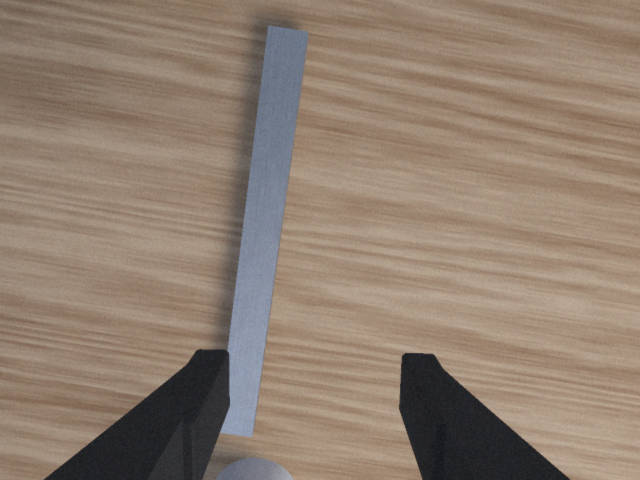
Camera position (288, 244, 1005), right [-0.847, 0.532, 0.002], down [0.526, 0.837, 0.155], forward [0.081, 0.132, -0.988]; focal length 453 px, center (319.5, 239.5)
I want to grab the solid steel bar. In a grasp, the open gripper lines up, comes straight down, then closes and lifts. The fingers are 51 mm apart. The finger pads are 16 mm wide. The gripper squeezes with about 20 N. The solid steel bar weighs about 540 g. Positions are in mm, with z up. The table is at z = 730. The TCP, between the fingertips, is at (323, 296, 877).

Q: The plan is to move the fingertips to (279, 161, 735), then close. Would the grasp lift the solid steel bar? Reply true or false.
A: false

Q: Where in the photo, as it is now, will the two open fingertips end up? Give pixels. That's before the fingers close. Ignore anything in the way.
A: (209, 32) and (300, 34)

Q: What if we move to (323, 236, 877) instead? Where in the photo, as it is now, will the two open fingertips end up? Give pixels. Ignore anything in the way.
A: (109, 208) and (290, 211)

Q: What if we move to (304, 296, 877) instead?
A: (283, 347) and (455, 350)
